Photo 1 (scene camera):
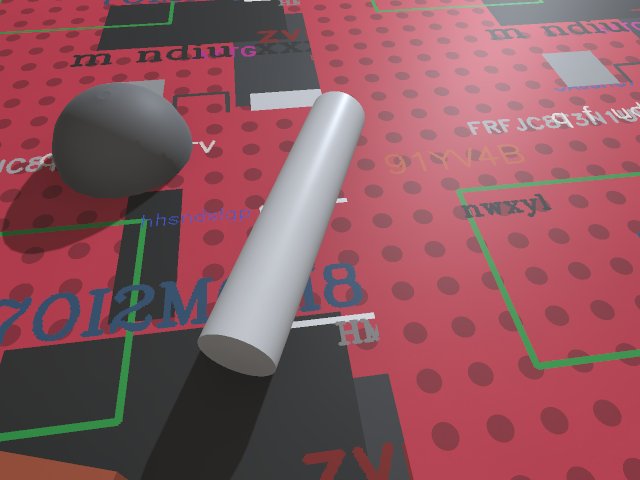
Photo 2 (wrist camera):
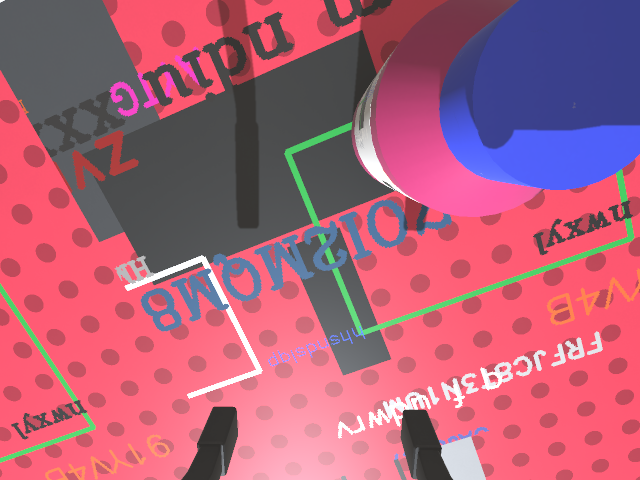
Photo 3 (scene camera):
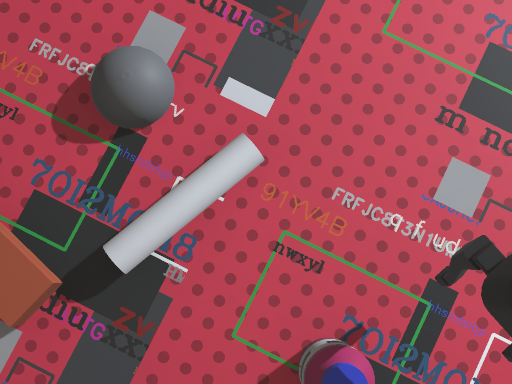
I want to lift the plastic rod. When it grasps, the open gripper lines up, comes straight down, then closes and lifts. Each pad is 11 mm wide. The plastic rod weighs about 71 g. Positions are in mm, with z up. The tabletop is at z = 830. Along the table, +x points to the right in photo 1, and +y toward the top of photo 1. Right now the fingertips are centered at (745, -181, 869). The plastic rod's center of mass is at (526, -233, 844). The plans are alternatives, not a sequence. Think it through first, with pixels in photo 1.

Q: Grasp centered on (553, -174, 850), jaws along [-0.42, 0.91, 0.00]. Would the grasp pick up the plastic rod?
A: Open fingertips: (330, 81) and (389, 150)
Their height above the table: 20 mm
Way in: clear.
The fingers overlap it by 7 mm from their tips.
They meet a corner or a slope.
That's too steep for friction to hold.
Answer: No.

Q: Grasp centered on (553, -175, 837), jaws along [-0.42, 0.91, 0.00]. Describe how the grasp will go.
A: Open fingertips: (329, 103) and (384, 173)
Their height above the table: 7 mm
Way in: clear.
The fingers overlap it by 20 mm from their tips.
They meet a corner or a slope.
That's too steep for friction to hold.
Answer: It slips out as the fingers close.

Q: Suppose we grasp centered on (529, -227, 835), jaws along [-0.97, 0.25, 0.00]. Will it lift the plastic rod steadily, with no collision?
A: Open fingertips: (241, 201) and (373, 227)
Their height above the table: 5 mm
Way in: clear.
The fingers overlap it by 23 mm from their tips.
Width at the pads: 26 mm
Once gripped, the pads press on it head-on.
Weight: about 71 g
Center of mass: (298, 210), 7 mm horizontally from the middle of where it's gripped
The pads can hold that.
Answer: Yes.

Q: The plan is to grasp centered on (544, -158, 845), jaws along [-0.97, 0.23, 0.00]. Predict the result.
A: Open fingertips: (282, 94) and (396, 111)
Their height above the table: 15 mm
Way in: clear.
Between the pads: nothing. They close 3 mm to the side of it.
Answer: The fingers miss it, and close on air.

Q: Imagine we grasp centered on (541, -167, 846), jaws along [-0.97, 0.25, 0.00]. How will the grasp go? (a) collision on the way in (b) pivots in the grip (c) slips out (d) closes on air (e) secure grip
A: Open fingertips: (274, 101) and (391, 120)
Their height above the table: 16 mm
Way in: clear.
The fingers overlap it by 11 mm from their tips.
Width at the pads: 26 mm
Once gripped, the pads press on it about 15° from head-on.
Weight: about 71 g
Center of mass: (298, 210), 66 mm horizontally from the middle of where it's gripped
The pads can hold that.
Answer: e

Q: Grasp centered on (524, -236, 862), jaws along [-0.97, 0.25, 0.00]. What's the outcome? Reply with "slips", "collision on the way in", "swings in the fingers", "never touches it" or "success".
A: Open fingertips: (218, 171) and (369, 200)
Their height above the table: 32 mm
Way in: clear.
Between the pads: nothing. They close 4 mm short of it.
Answer: never touches it
